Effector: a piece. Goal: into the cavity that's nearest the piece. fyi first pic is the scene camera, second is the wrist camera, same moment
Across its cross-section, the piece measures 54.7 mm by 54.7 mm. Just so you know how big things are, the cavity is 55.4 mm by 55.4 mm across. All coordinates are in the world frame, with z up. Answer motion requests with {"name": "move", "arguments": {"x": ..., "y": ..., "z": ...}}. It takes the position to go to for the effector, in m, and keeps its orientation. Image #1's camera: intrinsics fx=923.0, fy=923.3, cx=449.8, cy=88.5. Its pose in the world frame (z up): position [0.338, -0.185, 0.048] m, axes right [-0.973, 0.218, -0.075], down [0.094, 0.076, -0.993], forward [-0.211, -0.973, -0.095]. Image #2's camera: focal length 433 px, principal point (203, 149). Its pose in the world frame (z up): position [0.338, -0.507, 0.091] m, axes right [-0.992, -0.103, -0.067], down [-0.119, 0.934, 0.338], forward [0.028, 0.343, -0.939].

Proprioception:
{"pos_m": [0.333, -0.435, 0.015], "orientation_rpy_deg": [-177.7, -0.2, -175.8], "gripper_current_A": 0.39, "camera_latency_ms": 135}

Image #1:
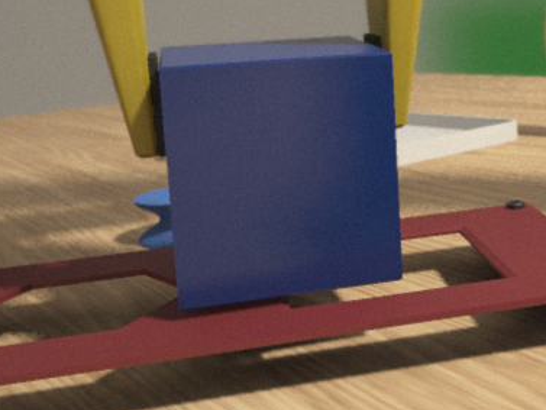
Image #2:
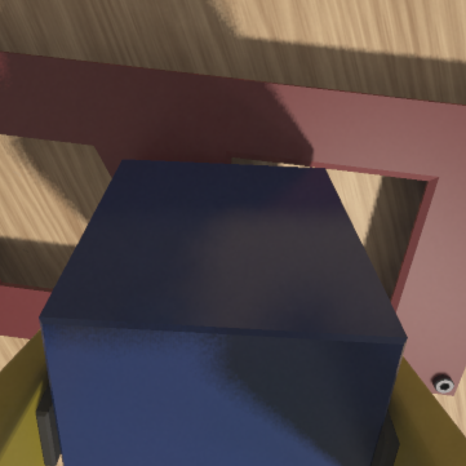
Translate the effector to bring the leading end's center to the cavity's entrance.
{"name": "move", "arguments": {"x": 0.305, "y": -0.434, "z": 0.012}}
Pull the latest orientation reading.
[-177.7, -0.2, -175.8]
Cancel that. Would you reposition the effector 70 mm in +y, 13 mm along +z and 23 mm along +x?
{"name": "move", "arguments": {"x": 0.356, "y": -0.365, "z": 0.028}}
